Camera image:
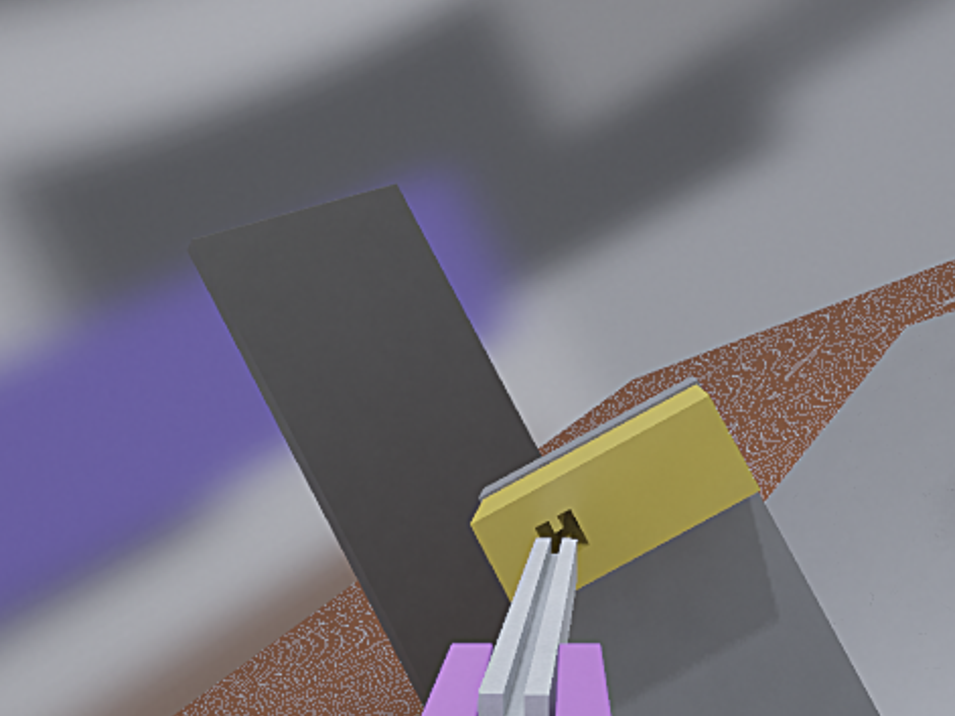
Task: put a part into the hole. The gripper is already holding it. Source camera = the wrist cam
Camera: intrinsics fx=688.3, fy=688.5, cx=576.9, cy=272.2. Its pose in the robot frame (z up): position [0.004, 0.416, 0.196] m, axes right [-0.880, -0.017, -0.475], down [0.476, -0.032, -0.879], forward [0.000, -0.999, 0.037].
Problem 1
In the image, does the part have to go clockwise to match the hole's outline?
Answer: No.
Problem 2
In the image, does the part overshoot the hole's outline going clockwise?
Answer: Yes.
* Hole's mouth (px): [562, 536]
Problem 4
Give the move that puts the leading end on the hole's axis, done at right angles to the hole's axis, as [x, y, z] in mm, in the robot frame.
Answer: [-2.5, 0.0, 2.0]
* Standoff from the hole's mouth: 0.98 cm
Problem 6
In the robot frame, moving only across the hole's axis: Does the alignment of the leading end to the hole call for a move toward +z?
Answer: Yes
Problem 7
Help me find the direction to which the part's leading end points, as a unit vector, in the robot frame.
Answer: [0.00, -1.00, -0.06]
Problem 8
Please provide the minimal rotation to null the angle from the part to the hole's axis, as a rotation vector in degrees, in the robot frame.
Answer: [-4, 0, 0]
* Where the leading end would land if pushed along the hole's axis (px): [557, 546]
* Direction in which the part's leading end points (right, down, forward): [0.05, 0.09, 0.99]
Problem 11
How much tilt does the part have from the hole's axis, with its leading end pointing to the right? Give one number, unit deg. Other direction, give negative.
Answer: 2
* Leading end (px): [556, 559]
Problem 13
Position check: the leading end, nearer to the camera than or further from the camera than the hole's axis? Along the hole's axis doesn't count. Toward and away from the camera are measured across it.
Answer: Further
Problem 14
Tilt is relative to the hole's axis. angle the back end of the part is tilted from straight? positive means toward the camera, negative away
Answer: +3°
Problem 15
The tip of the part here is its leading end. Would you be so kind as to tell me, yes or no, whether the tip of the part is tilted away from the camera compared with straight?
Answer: Yes
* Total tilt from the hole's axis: 4°
